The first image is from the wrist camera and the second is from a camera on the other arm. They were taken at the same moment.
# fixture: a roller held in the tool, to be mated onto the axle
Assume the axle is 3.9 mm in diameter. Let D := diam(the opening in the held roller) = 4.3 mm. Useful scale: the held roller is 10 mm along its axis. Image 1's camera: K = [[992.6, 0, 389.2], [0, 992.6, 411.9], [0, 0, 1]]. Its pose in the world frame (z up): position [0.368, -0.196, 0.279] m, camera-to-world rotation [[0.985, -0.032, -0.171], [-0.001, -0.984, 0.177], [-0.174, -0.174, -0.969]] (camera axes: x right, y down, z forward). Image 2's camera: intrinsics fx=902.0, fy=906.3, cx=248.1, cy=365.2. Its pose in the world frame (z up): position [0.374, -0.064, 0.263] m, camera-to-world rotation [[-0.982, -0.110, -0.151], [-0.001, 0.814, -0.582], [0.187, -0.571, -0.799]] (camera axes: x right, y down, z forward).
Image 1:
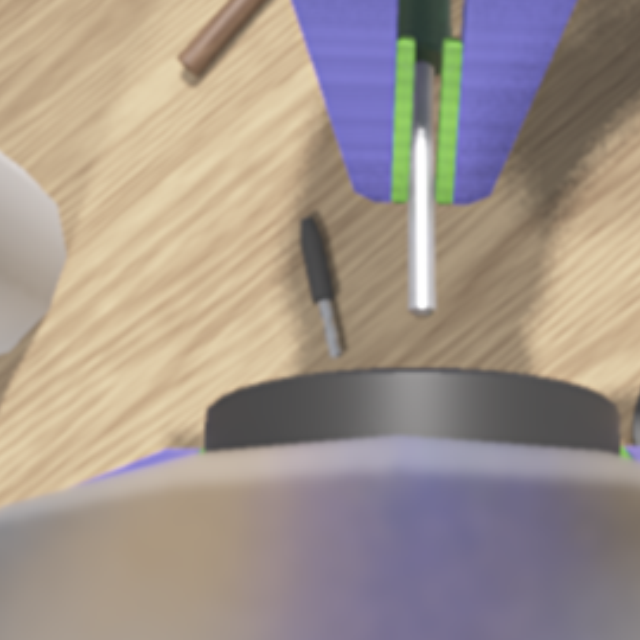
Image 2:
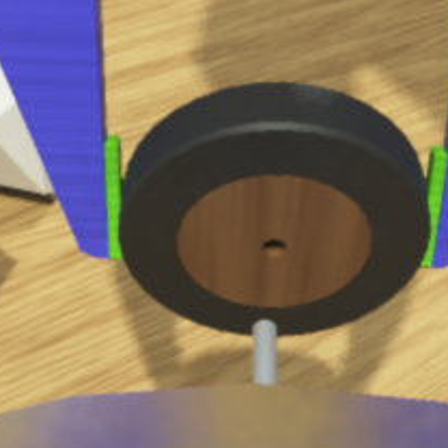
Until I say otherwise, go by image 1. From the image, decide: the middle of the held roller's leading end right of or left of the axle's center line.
Left
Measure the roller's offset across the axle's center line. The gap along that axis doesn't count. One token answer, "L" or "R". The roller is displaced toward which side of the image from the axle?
L
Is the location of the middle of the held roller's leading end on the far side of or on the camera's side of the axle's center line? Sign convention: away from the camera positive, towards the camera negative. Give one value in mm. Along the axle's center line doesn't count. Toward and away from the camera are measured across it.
-2.6
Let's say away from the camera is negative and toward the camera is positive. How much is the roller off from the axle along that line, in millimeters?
+2.6 mm
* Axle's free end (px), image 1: [421, 316]
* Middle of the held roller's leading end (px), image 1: [411, 414]
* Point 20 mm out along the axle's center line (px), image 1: [423, 458]
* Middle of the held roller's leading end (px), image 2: [274, 247]
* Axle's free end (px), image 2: [264, 323]
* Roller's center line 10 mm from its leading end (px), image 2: [273, 206]
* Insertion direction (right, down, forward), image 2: [0.00, 0.83, -0.56]
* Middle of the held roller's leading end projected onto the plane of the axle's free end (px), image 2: [275, 314]
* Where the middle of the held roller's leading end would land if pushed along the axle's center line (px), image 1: [410, 311]
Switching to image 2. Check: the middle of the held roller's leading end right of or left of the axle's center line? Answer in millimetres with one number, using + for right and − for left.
1.8
